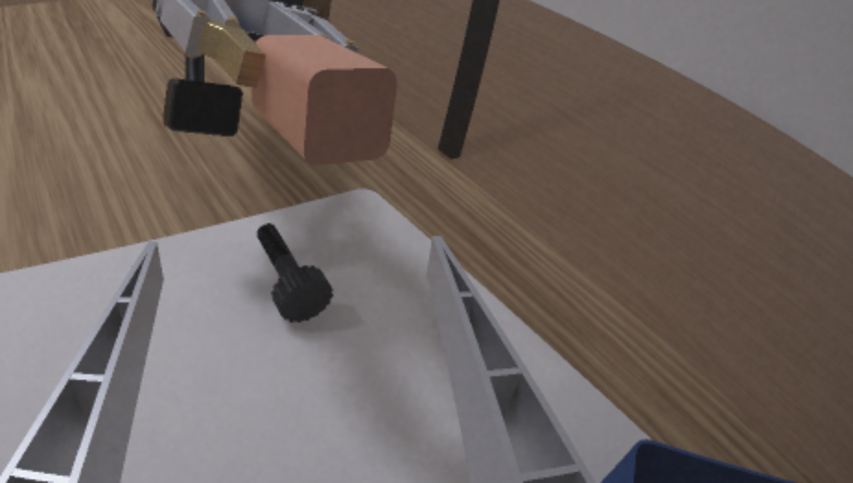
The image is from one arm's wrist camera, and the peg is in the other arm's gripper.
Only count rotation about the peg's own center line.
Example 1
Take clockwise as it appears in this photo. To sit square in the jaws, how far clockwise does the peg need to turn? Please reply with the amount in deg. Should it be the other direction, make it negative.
+11.2

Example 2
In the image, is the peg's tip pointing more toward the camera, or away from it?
toward

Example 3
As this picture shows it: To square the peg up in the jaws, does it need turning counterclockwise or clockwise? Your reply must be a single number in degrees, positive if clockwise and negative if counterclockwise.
+11.2

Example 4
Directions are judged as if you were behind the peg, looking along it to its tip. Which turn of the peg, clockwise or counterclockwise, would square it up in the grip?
counterclockwise
